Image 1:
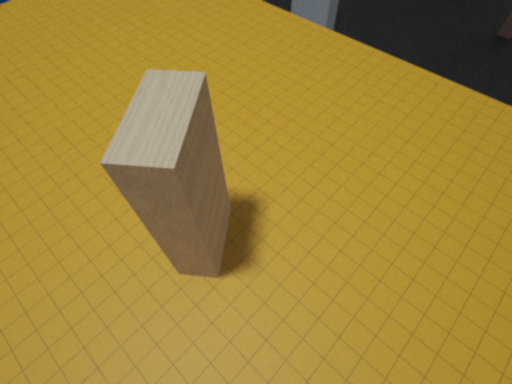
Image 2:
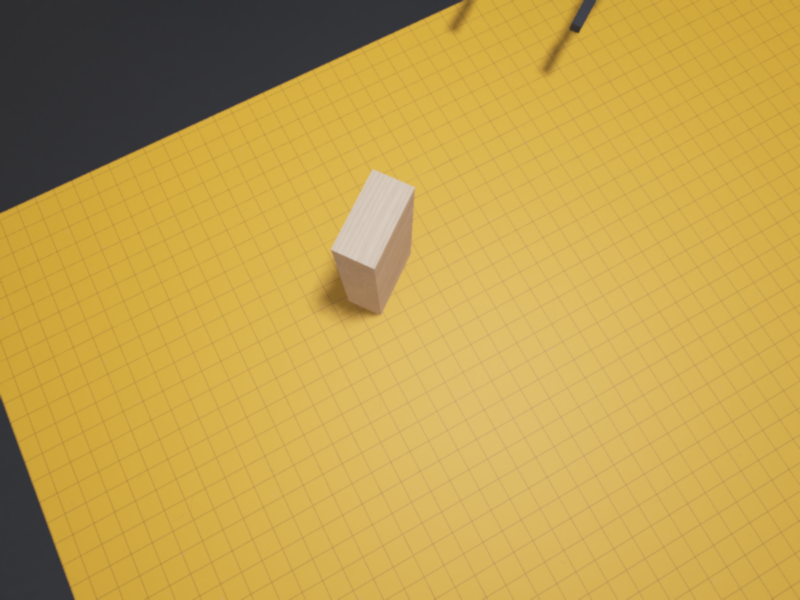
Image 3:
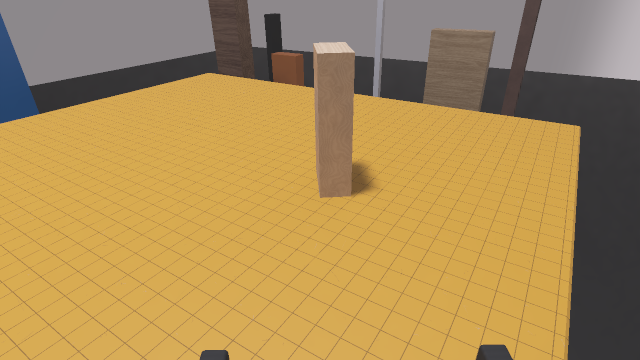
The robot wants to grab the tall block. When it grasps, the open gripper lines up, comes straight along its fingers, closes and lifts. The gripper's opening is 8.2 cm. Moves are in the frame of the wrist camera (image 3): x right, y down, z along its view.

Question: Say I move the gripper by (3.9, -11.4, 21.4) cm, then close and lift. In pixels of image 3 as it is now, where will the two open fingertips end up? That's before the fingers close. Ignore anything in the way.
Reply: (330, 119) and (419, 118)

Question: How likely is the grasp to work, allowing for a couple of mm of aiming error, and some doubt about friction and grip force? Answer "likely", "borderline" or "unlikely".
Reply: unlikely

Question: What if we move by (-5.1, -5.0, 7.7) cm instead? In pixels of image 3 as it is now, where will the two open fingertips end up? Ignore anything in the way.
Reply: (169, 195) and (321, 192)

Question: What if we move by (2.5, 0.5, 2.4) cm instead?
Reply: (308, 341) and (515, 337)

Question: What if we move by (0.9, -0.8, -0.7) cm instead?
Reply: (254, 340) and (516, 335)

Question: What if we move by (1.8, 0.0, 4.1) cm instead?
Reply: (293, 312) and (479, 308)

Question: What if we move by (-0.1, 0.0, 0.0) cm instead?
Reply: (228, 356) and (475, 352)

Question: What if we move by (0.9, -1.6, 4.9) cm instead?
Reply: (274, 272) and (451, 269)
